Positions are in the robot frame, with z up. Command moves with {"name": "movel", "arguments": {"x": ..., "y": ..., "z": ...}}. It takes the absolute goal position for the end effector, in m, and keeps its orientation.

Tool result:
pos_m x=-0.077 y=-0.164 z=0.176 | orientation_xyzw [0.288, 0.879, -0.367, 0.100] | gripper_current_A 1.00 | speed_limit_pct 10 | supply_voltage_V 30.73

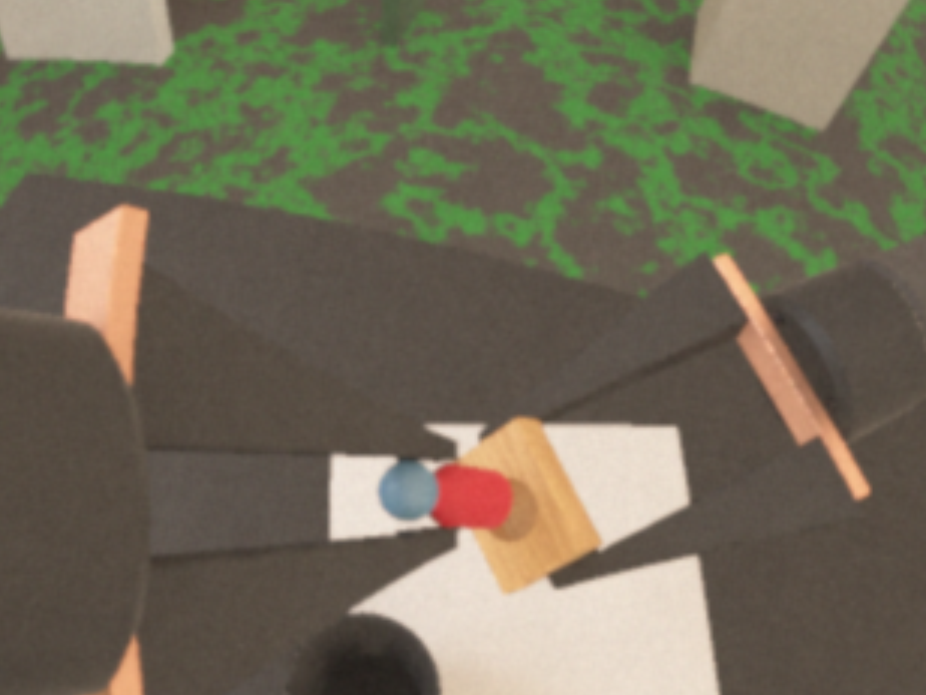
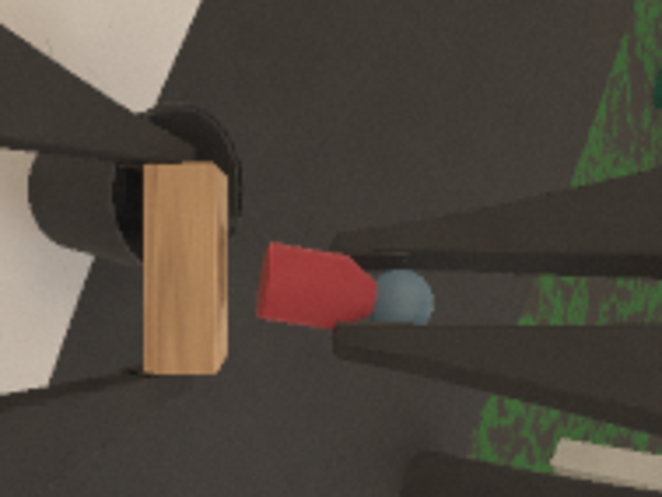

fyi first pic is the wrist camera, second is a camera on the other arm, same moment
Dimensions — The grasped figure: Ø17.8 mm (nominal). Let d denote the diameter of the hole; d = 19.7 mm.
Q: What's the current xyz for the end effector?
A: x=-0.077 y=-0.164 z=0.176
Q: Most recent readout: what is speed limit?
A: 10%
